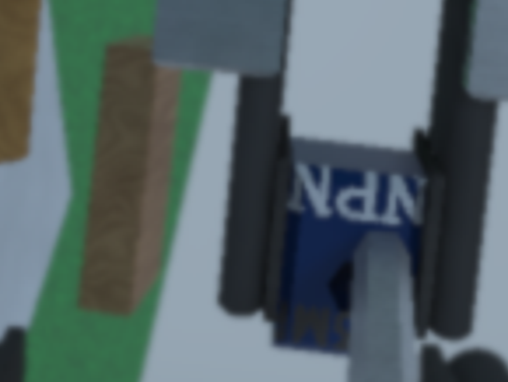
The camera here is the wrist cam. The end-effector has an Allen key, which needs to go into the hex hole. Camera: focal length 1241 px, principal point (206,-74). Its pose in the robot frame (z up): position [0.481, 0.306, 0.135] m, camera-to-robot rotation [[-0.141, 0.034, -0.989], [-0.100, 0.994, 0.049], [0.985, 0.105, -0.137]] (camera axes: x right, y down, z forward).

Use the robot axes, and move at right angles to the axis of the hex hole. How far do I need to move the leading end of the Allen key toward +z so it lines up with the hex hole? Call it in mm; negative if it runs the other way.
-2.7

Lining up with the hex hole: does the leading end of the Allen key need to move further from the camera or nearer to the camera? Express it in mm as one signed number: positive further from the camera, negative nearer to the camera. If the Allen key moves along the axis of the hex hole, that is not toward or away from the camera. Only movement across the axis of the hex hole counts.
4.0

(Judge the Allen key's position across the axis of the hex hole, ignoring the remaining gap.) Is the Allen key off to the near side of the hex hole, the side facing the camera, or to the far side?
near
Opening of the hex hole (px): (356,287)

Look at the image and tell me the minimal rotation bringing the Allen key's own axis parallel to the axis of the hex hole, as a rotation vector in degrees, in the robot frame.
[0, -5, -3]
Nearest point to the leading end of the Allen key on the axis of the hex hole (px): (356,289)
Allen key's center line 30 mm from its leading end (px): (382,348)
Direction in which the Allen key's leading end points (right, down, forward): [0.14, -0.08, 0.99]
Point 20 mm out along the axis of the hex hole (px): (367,345)
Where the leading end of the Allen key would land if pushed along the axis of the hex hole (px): (381,251)
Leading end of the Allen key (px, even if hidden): (382,253)

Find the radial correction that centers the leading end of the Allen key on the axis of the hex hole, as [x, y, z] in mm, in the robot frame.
[0.2, 5.2, -2.7]
